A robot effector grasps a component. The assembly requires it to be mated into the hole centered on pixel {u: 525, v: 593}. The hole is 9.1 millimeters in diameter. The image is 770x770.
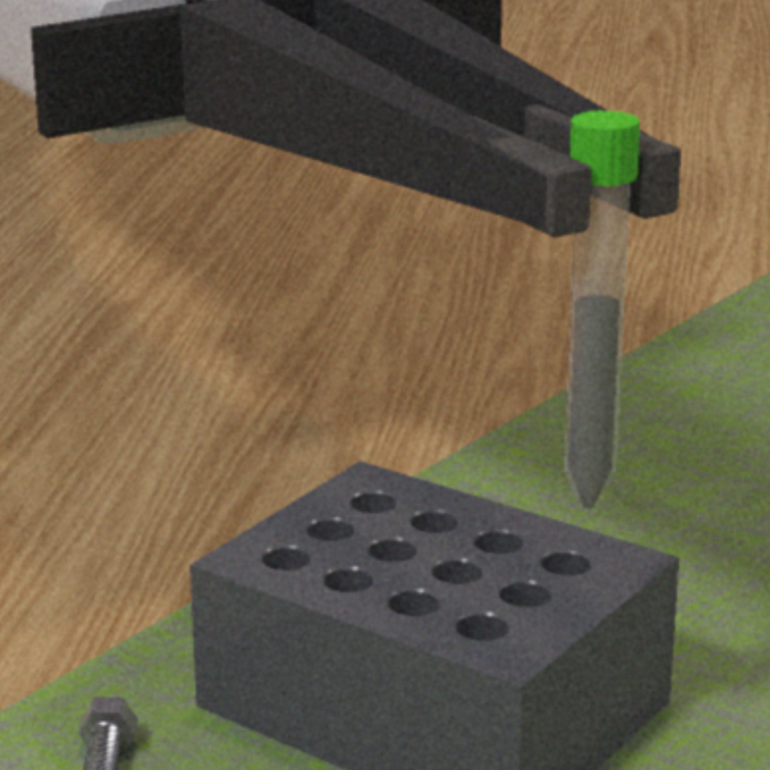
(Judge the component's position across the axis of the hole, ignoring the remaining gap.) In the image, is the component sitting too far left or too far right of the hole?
Right
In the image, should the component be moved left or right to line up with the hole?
Left
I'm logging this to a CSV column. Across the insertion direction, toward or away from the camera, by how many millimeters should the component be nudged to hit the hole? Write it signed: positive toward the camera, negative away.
-12
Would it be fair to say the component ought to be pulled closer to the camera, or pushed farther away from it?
pushed
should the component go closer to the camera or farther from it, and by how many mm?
farther from the camera, 12 mm
